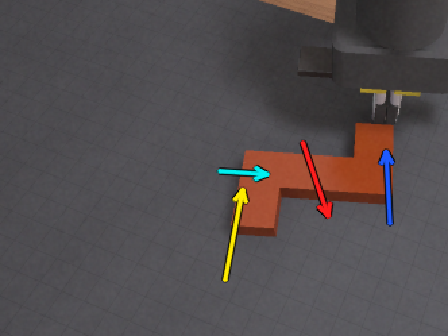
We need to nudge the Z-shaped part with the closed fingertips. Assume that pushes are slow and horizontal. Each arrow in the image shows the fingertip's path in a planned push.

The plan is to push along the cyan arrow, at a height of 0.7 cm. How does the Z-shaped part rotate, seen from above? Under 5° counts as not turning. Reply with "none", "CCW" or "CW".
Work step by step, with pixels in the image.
The push goes from (219, 171) to (266, 174).
In the image, it goes mostly right.
The center of mass is at (317, 177).
The push's line passes through the center of mass.
Pushing right, through the center of mass, slides it with almost no turn.
Answer: none
